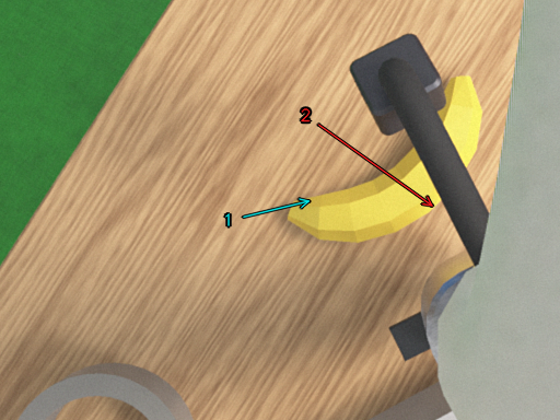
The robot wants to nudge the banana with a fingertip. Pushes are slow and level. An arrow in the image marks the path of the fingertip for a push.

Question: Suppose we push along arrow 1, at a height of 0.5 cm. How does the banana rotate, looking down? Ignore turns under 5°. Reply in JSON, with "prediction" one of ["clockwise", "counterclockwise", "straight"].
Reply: {"prediction": "straight"}
